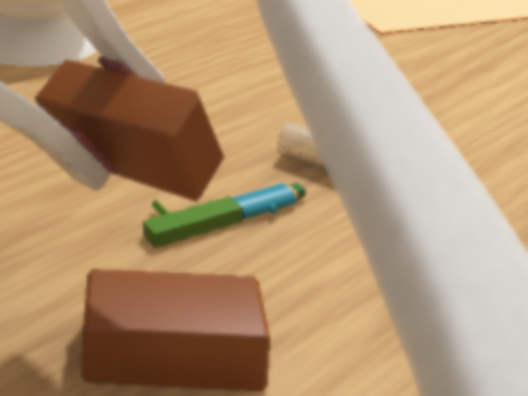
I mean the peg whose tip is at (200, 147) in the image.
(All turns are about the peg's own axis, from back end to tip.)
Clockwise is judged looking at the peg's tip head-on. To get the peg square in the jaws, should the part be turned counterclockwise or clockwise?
counterclockwise
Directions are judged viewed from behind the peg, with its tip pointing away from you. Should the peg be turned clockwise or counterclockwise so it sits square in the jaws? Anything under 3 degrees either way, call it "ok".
clockwise
